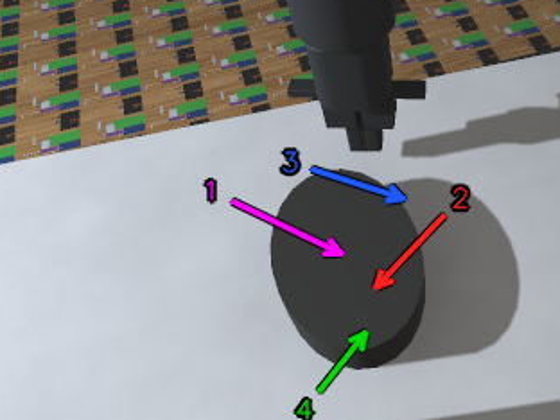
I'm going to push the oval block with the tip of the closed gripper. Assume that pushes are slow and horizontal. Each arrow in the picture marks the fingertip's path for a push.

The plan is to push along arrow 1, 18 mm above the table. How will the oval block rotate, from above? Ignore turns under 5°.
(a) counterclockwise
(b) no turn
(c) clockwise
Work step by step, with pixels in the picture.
The push goes from (233, 201) to (340, 253).
In the picture, it goes mostly right.
The center of mass is at (348, 262). Projected to the push's height, it's at (347, 256).
The push's line passes through the center of mass.
Pushing right, through the center of mass, slides it with almost no turn.
Answer: b
